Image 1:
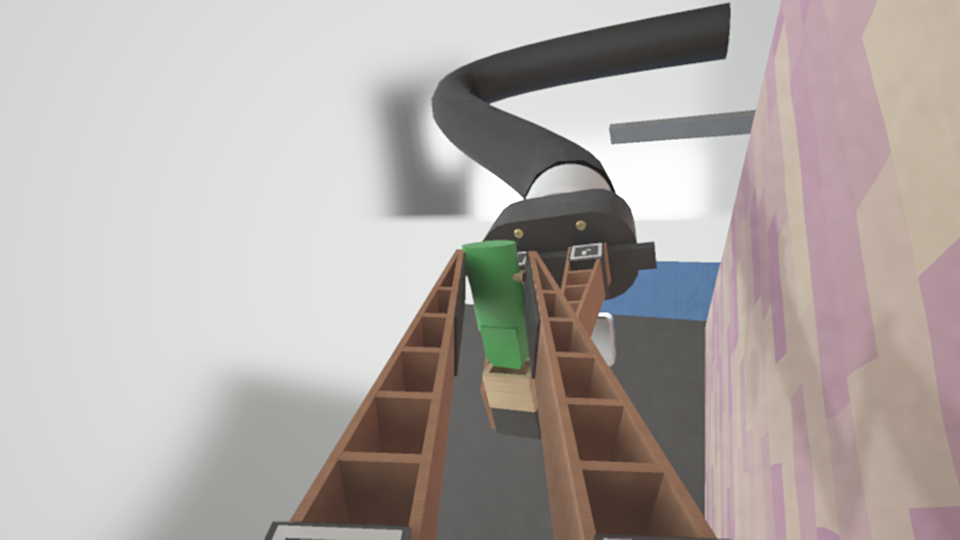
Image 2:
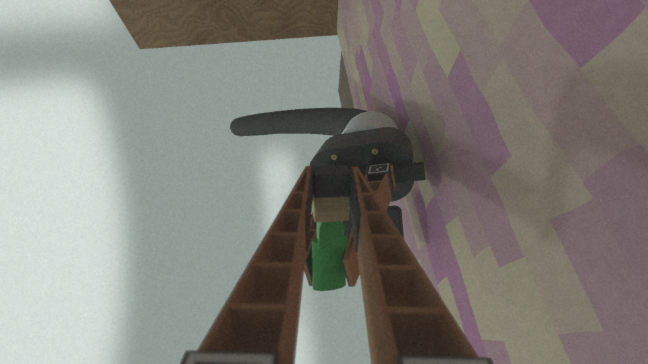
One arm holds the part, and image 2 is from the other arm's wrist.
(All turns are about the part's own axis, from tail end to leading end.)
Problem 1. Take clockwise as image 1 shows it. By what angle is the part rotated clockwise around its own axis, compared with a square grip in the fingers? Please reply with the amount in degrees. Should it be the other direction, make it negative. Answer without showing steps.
+28
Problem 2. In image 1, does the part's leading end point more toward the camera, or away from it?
away
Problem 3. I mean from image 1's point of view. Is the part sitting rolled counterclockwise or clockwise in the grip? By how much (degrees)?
clockwise, 28°
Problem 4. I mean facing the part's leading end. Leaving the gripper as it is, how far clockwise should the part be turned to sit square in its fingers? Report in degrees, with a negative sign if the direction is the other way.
+28
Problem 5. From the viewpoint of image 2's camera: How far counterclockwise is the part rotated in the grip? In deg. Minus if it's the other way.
+28
